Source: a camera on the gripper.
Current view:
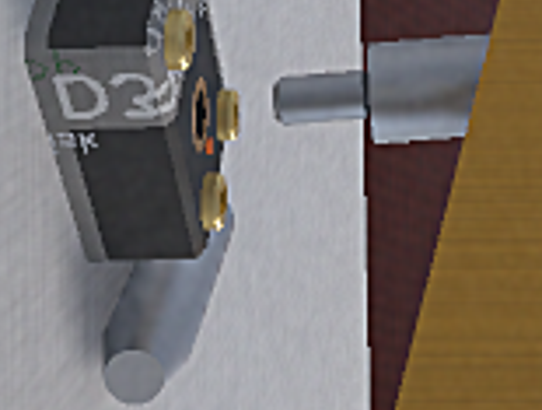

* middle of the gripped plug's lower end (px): (275, 101)
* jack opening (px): (200, 115)
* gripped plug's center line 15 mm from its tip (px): (406, 90)
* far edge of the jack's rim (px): (205, 114)
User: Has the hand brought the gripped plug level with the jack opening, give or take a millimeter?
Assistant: no
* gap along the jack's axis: 10.9 mm
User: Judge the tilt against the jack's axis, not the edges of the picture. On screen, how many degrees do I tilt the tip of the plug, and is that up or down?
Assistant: 3°, up
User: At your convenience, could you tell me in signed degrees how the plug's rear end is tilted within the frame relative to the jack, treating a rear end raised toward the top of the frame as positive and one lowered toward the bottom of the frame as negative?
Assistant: +3°
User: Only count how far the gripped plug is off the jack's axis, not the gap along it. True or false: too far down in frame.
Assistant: False
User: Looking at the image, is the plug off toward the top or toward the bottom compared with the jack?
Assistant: It's off toward the top of the image.
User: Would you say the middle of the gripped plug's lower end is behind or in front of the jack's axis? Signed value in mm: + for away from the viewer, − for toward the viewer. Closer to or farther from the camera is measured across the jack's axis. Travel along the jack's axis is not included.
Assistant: -12.0
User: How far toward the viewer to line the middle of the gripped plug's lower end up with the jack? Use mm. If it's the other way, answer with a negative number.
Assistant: -12.0
